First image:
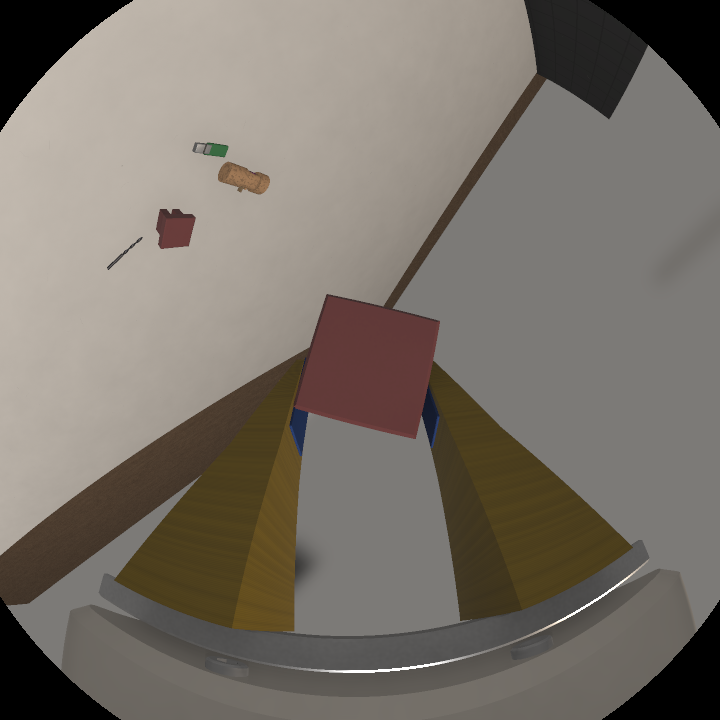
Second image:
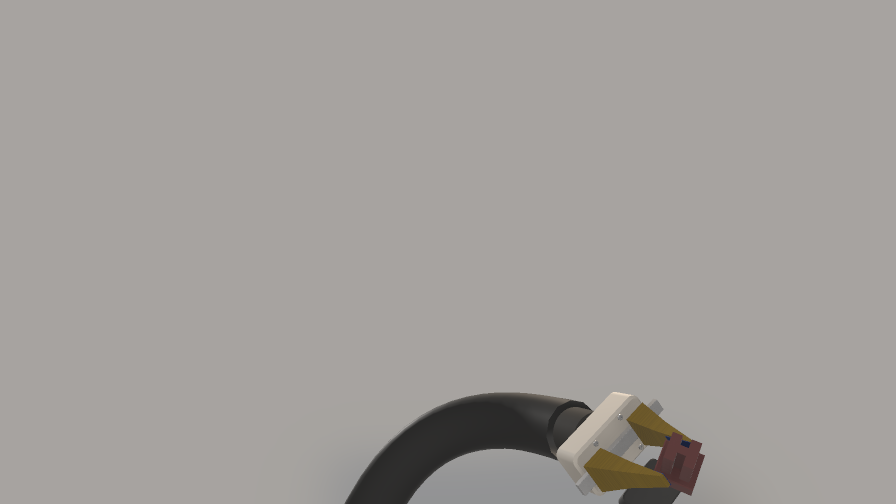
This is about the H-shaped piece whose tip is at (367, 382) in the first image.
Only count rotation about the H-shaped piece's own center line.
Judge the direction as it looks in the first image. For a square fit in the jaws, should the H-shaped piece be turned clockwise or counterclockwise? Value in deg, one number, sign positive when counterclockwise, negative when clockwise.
18
